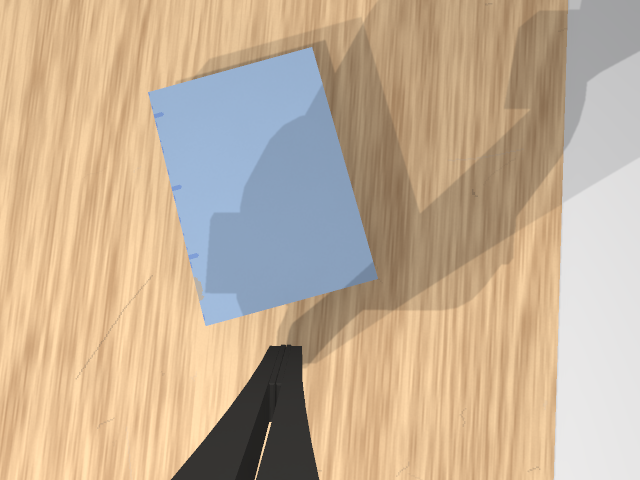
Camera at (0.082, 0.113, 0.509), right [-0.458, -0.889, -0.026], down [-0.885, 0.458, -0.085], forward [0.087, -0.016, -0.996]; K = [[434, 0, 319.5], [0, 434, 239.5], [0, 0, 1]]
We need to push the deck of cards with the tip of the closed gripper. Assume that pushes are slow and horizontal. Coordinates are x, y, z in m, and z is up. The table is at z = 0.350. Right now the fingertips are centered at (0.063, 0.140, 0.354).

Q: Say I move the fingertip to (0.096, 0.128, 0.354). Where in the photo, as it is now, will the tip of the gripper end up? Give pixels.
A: (275, 260)

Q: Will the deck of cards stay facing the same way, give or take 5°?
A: Yes.
